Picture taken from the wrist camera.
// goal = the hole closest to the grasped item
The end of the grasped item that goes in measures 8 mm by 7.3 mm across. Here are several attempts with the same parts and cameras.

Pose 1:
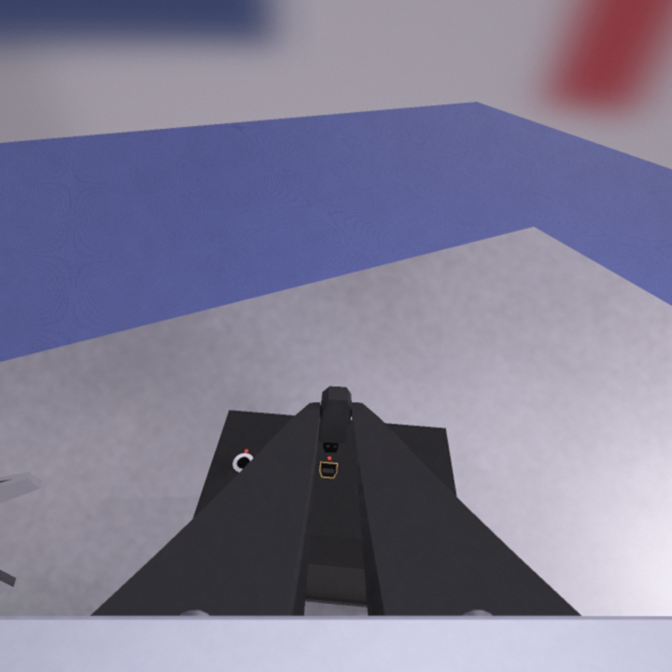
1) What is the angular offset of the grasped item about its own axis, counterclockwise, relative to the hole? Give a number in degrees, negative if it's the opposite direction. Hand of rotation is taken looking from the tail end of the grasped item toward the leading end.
4

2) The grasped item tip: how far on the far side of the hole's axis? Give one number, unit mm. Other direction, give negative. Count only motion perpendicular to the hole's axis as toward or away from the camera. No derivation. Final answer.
3.6

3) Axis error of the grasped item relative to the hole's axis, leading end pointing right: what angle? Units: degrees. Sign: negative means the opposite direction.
-3

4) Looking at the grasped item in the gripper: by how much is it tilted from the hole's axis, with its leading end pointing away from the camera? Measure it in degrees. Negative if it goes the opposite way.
-3

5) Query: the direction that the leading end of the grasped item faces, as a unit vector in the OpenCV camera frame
[-0.09, 0.76, 0.64]

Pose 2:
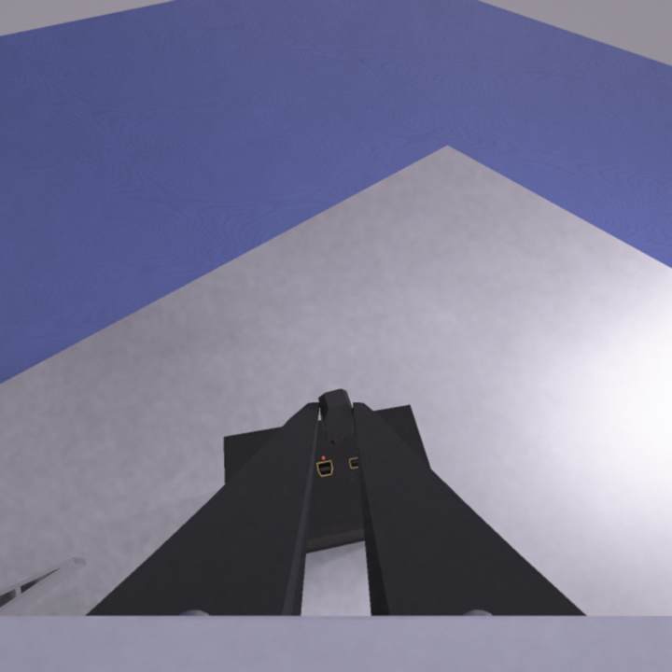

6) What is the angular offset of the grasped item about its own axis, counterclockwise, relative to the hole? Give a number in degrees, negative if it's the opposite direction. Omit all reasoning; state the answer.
5

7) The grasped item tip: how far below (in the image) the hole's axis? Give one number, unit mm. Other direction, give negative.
-1.4

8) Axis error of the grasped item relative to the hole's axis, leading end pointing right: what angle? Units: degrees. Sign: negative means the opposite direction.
3

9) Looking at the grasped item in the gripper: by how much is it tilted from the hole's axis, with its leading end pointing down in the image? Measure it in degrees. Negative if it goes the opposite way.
5

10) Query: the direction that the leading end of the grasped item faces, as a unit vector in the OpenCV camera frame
[0.02, 0.63, 0.78]

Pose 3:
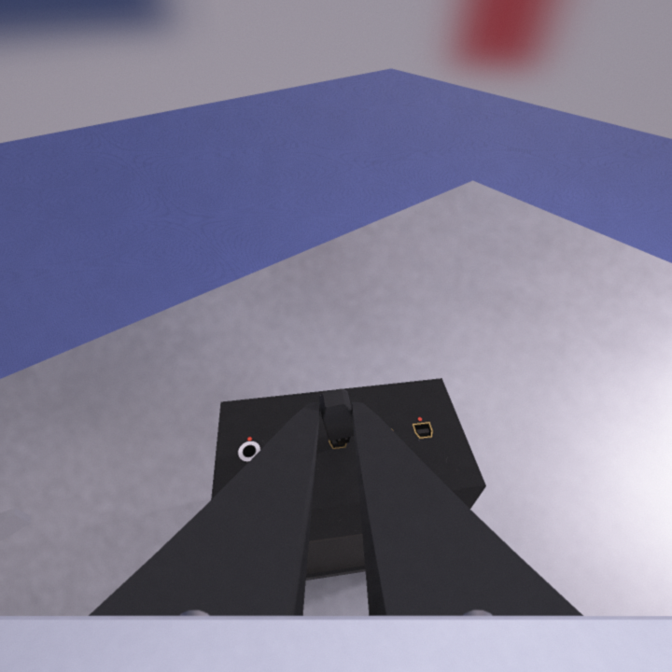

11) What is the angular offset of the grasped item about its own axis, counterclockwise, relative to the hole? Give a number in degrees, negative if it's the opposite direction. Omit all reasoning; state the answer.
2

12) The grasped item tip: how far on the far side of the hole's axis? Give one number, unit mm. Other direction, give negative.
0.8

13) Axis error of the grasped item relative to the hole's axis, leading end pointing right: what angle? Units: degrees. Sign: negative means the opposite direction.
6

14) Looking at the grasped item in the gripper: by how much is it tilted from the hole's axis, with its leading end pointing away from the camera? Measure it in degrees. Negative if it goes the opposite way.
5

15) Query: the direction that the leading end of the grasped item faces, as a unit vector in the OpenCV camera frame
[0.11, 0.63, 0.77]

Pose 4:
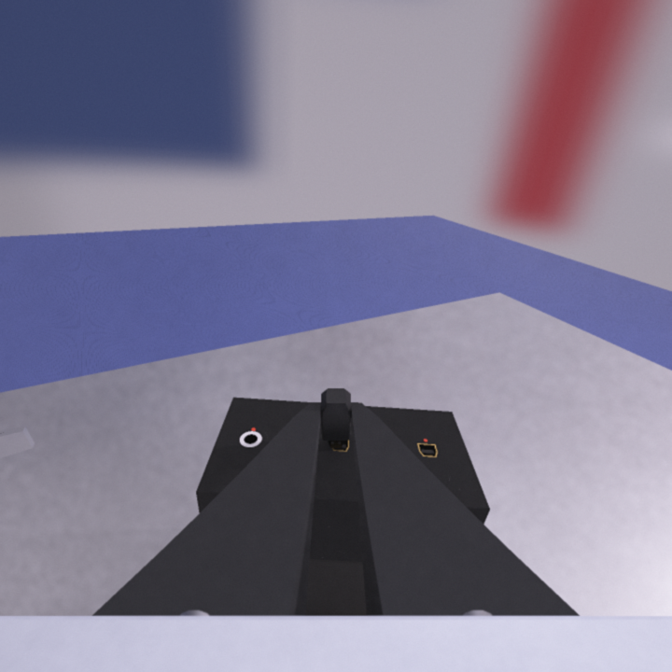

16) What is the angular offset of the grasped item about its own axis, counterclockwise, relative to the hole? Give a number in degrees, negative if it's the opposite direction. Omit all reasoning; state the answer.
1

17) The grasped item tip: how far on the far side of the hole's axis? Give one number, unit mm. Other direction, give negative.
0.5

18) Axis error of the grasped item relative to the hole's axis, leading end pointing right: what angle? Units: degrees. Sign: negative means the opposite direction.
3

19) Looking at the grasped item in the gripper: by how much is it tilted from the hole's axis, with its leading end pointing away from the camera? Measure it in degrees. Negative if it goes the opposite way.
17

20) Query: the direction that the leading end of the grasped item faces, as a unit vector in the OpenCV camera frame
[0.00, 0.69, 0.72]

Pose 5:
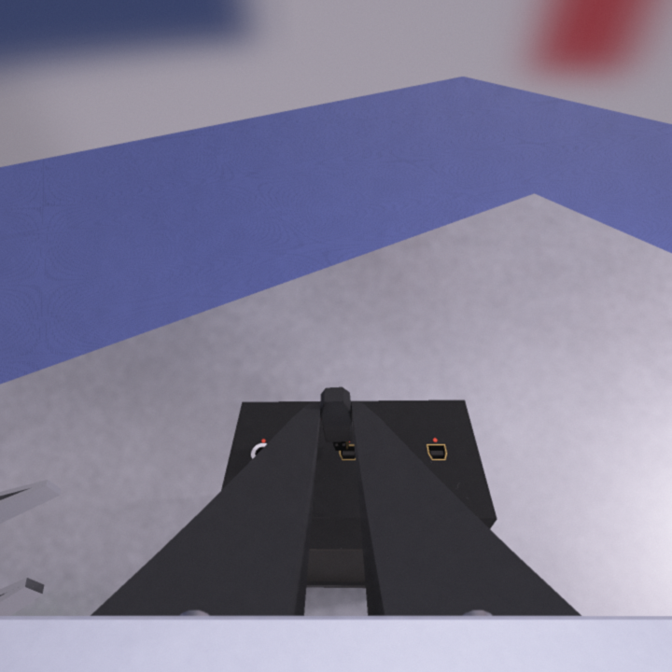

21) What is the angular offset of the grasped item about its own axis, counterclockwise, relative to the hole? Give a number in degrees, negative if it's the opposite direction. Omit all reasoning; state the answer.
1

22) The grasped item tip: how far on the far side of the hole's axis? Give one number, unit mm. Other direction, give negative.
1.1

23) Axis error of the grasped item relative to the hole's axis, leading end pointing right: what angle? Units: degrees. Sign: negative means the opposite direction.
2

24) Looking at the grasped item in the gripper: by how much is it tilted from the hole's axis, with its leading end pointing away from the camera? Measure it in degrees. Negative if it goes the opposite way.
-2

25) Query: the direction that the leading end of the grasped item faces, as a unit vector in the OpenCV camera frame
[0.09, 0.73, 0.68]

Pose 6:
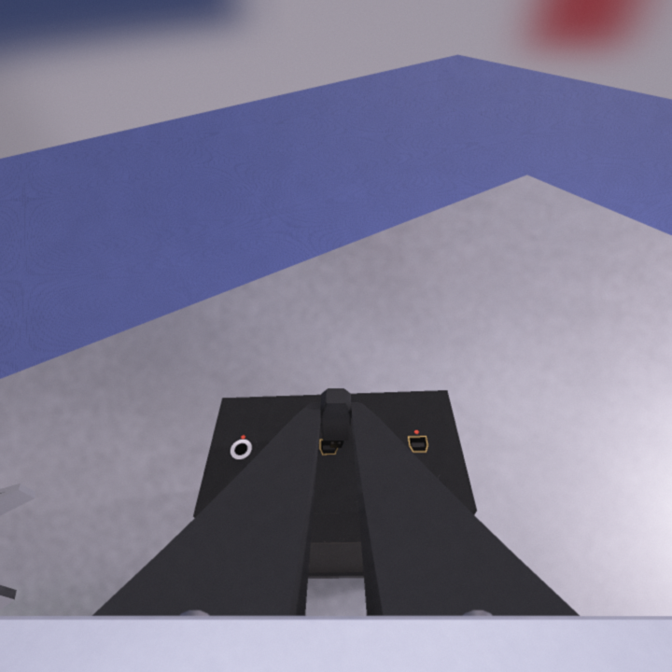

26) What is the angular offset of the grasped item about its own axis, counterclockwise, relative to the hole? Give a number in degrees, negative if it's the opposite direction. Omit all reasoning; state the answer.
0

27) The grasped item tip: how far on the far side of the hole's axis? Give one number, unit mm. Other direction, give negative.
1.3

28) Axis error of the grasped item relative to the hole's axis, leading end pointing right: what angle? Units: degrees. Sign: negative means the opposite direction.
-3

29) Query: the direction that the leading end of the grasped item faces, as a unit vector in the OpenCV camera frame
[0.00, 0.69, 0.72]

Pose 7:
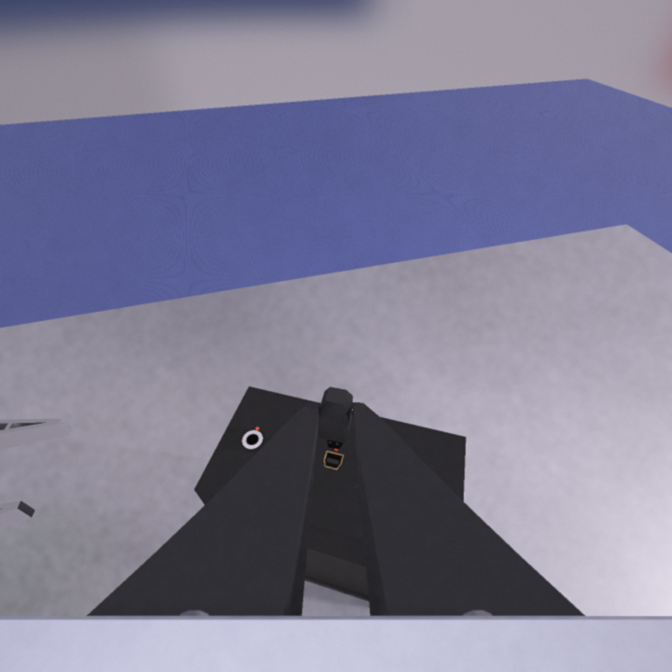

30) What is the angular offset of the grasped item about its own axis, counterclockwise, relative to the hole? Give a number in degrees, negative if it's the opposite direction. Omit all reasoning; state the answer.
3

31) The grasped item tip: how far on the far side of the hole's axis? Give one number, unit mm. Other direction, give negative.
4.7

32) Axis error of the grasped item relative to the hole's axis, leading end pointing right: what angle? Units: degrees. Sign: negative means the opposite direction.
-1

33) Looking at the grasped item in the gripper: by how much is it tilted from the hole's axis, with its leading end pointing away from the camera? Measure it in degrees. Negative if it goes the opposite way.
-1

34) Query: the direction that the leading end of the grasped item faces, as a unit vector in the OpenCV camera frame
[-0.02, 0.70, 0.71]
